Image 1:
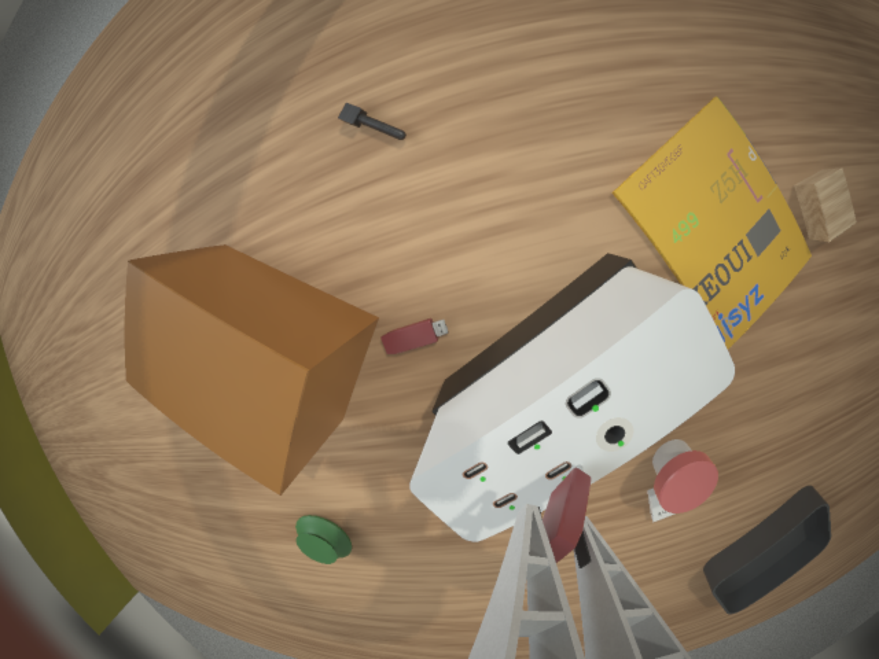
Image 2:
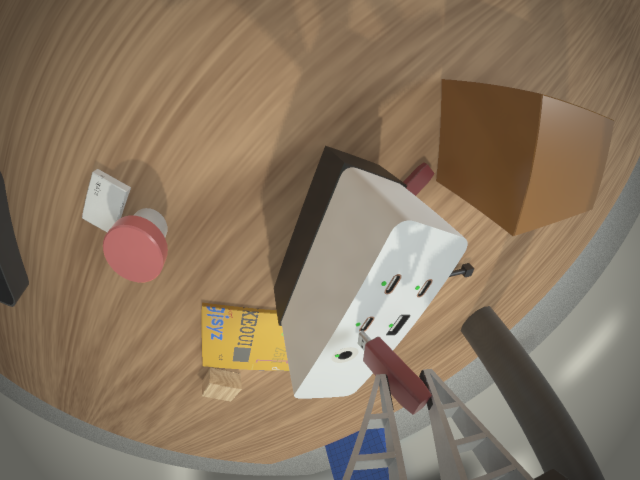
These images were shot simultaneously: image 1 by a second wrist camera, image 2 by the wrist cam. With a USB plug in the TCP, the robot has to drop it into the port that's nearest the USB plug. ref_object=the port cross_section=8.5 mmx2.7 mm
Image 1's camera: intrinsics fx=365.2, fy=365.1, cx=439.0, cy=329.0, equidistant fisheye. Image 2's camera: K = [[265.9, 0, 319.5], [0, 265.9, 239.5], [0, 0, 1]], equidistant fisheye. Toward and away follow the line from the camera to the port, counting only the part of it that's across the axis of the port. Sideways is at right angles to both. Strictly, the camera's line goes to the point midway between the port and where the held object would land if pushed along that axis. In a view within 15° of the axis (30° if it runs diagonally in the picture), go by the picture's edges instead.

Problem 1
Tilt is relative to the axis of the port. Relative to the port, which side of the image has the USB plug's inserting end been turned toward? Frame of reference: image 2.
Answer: Left
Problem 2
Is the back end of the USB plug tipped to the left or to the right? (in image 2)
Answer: right
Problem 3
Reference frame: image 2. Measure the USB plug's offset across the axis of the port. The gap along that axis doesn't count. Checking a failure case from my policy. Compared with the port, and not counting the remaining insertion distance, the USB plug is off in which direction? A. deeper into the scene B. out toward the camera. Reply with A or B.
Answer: A
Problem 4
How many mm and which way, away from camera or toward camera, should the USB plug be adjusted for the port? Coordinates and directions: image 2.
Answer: 2 mm toward the camera.
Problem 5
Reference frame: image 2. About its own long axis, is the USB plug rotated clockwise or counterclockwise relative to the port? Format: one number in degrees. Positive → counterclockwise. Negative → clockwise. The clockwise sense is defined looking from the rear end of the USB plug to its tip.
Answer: 22
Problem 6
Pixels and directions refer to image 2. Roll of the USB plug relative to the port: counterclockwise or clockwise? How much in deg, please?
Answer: counterclockwise, 22 deg
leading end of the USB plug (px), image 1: (573, 473)
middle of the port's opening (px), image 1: (558, 470)
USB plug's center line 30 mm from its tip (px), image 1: (558, 534)
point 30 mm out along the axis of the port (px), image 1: (568, 539)
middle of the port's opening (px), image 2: (366, 324)
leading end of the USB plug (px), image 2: (360, 337)
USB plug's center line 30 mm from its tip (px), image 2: (409, 391)
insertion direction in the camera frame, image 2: [-0.22, -0.53, 0.82]
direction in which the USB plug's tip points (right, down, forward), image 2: [-0.48, -0.44, 0.76]
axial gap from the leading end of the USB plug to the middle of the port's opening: 3 mm
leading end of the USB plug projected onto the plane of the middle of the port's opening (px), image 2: (357, 331)
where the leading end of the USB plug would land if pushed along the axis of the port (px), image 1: (572, 467)
